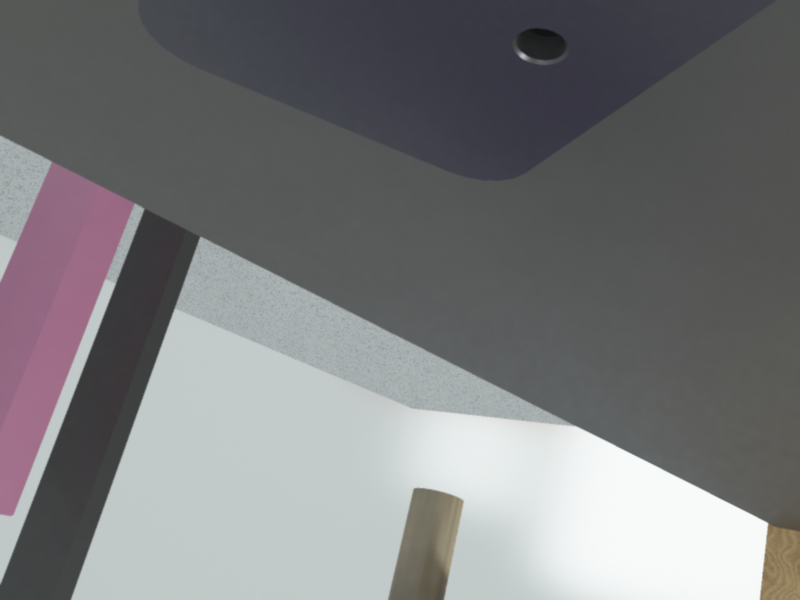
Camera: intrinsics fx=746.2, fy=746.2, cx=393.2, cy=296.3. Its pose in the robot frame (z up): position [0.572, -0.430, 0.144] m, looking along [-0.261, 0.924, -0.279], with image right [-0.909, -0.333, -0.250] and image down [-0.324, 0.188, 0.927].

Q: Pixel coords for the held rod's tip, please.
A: (438, 495)
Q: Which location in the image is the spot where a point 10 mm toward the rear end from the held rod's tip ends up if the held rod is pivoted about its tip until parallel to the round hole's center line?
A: (419, 576)
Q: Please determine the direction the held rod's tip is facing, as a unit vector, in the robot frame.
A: [-0.03, 0.11, -0.99]
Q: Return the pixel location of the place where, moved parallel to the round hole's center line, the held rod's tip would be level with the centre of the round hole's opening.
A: (537, 70)
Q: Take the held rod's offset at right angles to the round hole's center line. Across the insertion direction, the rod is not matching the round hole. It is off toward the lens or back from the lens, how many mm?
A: Back from the lens, 5.5 mm.
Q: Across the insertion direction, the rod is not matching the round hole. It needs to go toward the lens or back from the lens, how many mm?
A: Toward the lens, 5.5 mm.
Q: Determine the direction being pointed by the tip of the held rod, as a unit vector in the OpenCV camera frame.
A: [0.24, -0.89, 0.39]
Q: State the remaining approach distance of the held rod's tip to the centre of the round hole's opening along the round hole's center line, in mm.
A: 63.9 mm
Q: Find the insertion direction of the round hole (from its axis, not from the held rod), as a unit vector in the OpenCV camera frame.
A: [0.25, -0.93, 0.28]
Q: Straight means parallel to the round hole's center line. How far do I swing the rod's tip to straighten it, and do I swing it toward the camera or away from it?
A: 7°, toward the camera
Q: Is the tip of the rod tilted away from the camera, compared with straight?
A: Yes
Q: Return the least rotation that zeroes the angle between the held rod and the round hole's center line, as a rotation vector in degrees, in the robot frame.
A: [-7, -2, 0]
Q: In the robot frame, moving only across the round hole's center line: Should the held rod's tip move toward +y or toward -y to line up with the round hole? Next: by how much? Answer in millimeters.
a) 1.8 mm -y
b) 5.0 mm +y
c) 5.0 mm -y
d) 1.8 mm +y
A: c
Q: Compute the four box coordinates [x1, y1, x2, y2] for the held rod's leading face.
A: [413, 487, 464, 502]
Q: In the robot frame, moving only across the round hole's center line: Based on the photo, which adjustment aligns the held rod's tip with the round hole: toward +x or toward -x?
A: +x
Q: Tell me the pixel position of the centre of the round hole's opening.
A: (540, 47)
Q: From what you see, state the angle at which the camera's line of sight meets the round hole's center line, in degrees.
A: 53°
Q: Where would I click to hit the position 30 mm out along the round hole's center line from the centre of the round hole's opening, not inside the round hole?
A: (496, 236)
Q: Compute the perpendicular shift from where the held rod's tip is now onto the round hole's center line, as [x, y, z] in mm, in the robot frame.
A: [2.5, -5.0, 0.0]
